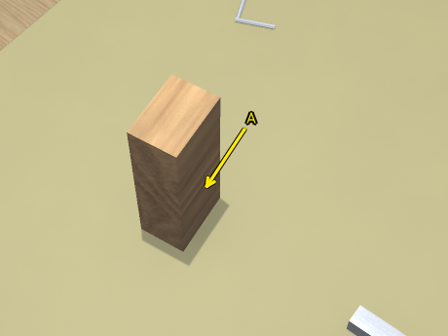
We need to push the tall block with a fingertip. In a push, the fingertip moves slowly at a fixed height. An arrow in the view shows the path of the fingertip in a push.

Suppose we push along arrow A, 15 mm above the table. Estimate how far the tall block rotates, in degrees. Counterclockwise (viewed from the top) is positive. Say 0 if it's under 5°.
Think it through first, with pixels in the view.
The push goes from (244, 129) to (206, 186).
In the view, it goes mostly down.
The center of mass is at (177, 168). Projected to the push's height, it's at (180, 201).
The push's line passes right of the center of mass.
Pushing down, right of the center of mass, turns it clockwise.
Answer: -8
